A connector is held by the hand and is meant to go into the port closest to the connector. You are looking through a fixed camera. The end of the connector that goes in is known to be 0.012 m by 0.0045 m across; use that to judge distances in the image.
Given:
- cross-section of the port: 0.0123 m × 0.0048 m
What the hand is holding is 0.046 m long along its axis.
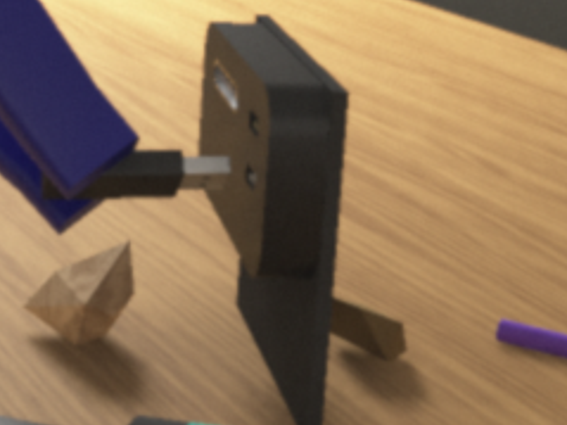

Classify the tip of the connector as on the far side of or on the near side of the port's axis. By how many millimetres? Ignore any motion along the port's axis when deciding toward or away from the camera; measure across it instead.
Can't tell exactly from this view: probably between 10.0 mm to the near side and 4.0 mm to the far side. I'd look again from closer, or from another side.
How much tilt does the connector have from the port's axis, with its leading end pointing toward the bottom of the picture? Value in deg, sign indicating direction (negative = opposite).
-1.9
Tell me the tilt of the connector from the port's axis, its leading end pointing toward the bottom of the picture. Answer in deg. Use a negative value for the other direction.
-1.9
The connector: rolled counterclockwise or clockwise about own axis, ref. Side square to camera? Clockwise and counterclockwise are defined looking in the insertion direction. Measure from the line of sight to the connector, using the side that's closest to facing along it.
Counterclockwise
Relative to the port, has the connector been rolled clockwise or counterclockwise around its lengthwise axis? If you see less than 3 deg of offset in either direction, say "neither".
Counterclockwise
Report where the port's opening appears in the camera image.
(250, 177)
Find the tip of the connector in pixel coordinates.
(226, 172)
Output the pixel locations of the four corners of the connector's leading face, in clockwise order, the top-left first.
(229, 155), (231, 172), (222, 189), (221, 173)
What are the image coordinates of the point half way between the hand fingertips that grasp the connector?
(98, 187)
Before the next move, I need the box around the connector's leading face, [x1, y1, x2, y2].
[221, 155, 231, 189]
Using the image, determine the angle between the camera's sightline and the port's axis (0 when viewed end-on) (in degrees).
79.2
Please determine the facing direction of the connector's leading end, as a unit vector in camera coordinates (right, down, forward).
[0.99, -0.01, 0.16]
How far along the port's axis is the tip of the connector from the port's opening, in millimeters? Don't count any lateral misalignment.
5.9 mm
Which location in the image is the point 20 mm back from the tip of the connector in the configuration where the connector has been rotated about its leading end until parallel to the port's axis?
(147, 171)
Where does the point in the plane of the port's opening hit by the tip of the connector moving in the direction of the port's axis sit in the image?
(249, 173)
